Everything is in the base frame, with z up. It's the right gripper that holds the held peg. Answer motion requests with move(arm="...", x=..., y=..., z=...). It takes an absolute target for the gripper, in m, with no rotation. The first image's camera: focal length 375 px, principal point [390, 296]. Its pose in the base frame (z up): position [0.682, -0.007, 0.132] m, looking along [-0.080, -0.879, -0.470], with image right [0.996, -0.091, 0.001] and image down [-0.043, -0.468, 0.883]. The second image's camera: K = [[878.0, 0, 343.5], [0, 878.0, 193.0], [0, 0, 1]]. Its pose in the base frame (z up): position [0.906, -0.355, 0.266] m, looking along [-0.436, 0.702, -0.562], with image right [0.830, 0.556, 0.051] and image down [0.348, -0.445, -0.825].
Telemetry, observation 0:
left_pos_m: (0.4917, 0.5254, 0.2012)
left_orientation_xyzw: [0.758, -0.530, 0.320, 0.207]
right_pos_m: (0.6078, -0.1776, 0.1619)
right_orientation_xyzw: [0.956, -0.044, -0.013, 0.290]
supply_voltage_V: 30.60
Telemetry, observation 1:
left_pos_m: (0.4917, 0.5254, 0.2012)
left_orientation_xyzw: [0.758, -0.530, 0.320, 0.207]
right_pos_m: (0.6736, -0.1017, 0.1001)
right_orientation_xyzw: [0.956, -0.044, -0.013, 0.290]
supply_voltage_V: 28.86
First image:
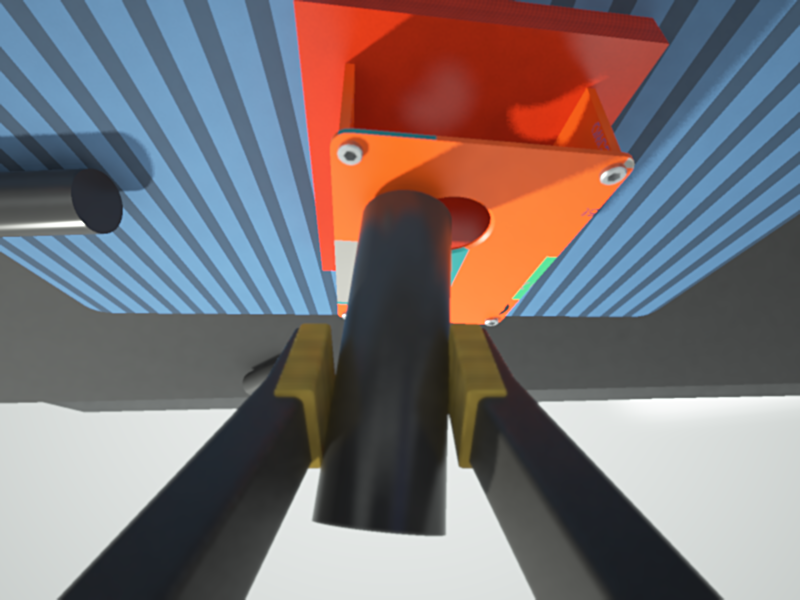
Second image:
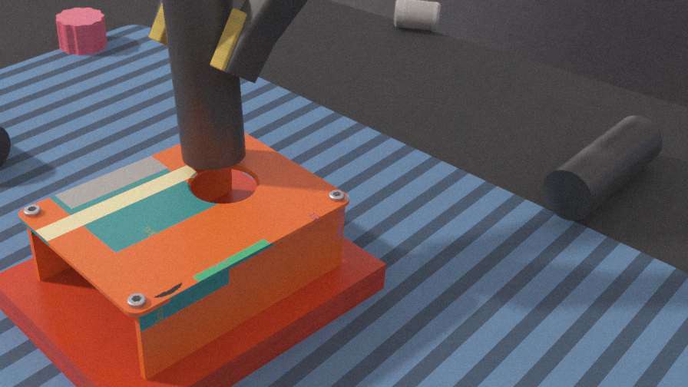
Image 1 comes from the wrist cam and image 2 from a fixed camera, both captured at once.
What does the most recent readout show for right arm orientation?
[0.956, -0.044, -0.013, 0.290]

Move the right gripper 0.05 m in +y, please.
move(arm="right", x=0.6736, y=-0.0517, z=0.1001)
